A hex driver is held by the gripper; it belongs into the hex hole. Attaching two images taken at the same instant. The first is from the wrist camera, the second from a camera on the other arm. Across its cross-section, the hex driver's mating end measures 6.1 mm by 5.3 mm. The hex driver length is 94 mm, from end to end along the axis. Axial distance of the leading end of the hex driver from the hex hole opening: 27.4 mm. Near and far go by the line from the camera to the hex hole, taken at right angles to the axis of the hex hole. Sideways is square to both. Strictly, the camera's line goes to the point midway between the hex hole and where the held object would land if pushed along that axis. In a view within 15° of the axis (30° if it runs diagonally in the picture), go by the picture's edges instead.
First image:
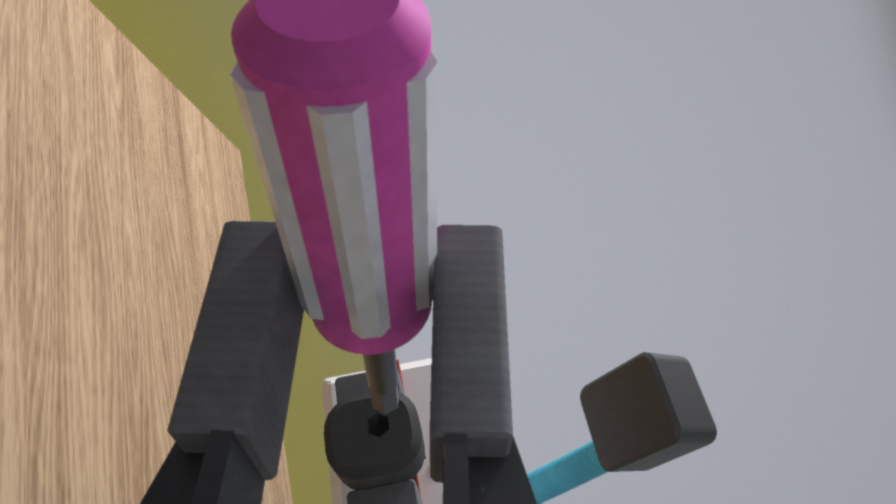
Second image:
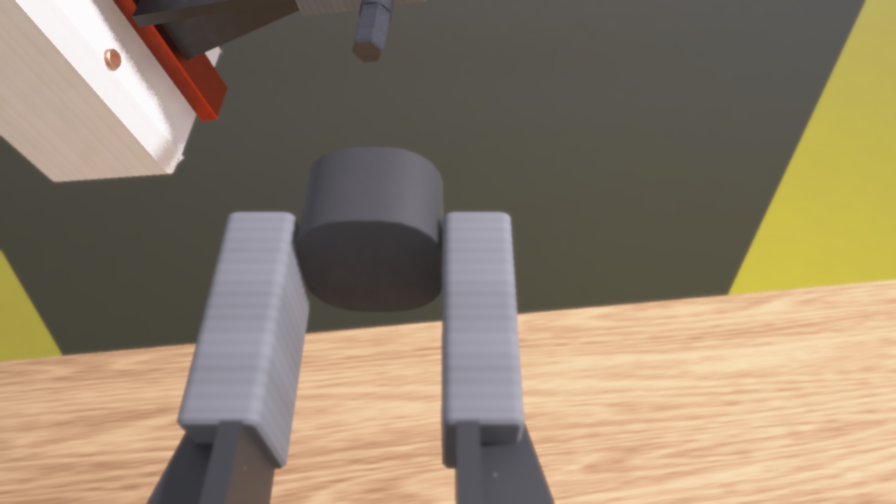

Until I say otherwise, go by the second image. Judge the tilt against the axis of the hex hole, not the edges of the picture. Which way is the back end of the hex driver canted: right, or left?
It's canted right.
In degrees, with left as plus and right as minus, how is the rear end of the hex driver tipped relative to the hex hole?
-4°
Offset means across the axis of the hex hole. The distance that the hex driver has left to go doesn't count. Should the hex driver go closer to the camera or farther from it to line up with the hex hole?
Farther
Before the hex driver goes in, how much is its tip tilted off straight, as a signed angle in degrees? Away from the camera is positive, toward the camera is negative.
+5°
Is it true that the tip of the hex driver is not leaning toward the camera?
Yes
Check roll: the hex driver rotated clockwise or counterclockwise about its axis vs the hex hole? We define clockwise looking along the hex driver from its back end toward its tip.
Clockwise
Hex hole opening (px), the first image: (378, 425)
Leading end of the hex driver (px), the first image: (386, 401)
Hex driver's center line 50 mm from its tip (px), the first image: (366, 264)
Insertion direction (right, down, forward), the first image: [0.04, 0.53, 0.85]
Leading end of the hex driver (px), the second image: (367, 51)
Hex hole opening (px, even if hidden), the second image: (384, 182)
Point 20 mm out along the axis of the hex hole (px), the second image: (390, 99)
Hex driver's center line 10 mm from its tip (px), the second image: (375, 15)
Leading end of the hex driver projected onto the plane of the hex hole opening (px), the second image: (354, 162)
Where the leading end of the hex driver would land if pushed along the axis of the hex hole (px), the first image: (398, 438)
